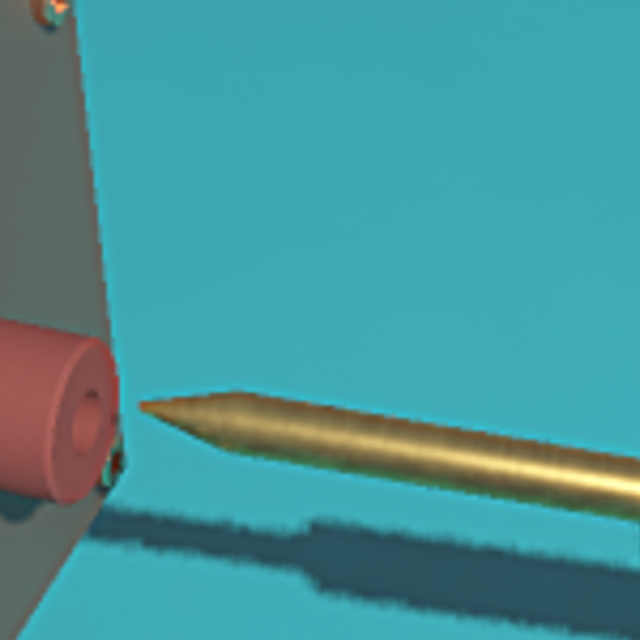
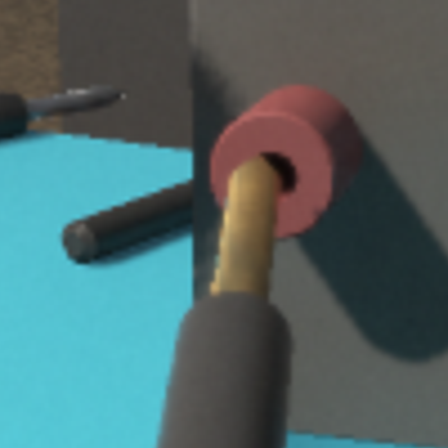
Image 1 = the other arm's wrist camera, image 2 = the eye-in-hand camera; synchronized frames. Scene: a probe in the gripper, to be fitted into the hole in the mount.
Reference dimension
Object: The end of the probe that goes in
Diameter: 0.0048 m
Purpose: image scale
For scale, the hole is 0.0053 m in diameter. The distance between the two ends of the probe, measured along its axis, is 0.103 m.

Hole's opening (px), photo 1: x=86, y=423
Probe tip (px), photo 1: x=139, y=406
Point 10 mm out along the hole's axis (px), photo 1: x=206, y=449
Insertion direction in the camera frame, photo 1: [-0.94, -0.23, 0.26]
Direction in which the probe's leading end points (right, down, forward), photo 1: [-0.99, -0.17, 0.03]
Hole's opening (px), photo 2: x=272, y=177
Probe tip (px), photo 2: x=258, y=157
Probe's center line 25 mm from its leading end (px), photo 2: x=245, y=262
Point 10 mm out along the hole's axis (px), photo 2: x=246, y=202
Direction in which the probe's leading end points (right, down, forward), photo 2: [0.05, -0.54, 0.84]
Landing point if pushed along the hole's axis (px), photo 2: x=270, y=146
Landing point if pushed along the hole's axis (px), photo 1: x=81, y=393

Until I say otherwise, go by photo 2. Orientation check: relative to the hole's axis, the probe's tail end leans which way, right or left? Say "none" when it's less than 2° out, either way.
Right

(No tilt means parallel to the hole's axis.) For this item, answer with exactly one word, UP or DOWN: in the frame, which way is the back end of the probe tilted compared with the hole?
DOWN

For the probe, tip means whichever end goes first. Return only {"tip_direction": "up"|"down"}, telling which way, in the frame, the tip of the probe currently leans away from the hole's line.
{"tip_direction": "up"}

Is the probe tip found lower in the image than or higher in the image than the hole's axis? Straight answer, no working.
Higher

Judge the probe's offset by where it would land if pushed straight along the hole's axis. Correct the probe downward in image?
Yes

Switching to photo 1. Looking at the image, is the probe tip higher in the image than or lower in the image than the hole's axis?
Higher

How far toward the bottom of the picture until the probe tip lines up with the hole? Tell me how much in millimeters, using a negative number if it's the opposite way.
2
